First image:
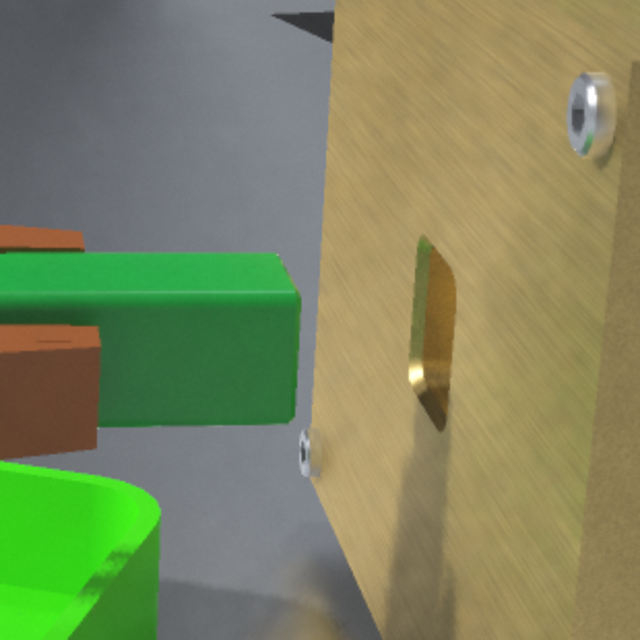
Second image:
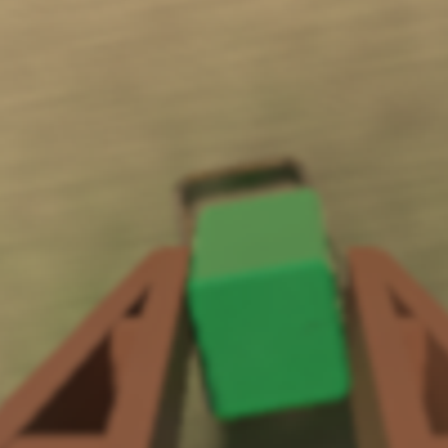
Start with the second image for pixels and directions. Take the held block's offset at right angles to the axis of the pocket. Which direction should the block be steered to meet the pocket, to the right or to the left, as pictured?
It should be steered to the left.
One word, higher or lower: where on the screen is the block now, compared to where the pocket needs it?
higher
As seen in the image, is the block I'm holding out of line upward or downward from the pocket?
upward
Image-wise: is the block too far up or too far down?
Too far up
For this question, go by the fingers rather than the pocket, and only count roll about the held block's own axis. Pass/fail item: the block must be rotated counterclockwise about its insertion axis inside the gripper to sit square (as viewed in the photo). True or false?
False
